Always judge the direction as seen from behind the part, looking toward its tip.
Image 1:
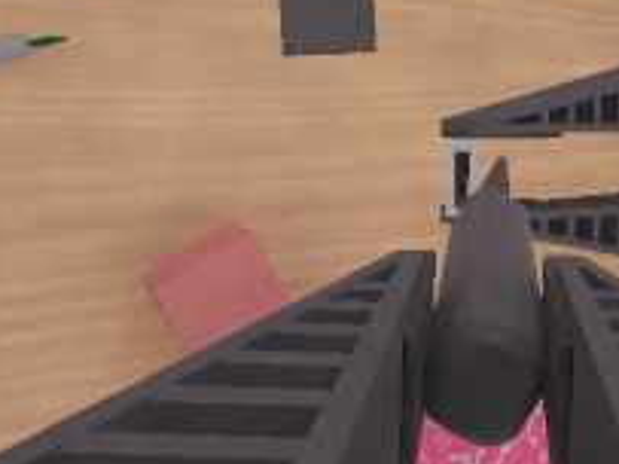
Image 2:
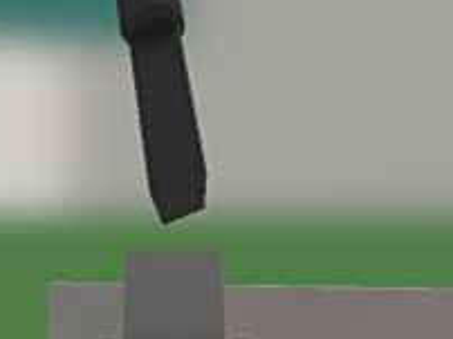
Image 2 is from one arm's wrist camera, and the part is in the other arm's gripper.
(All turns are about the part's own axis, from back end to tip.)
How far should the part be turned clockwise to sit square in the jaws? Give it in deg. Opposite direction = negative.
-28

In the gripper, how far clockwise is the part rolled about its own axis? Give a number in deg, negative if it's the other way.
28

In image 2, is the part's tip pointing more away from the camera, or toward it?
Toward

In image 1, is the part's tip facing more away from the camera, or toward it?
Away
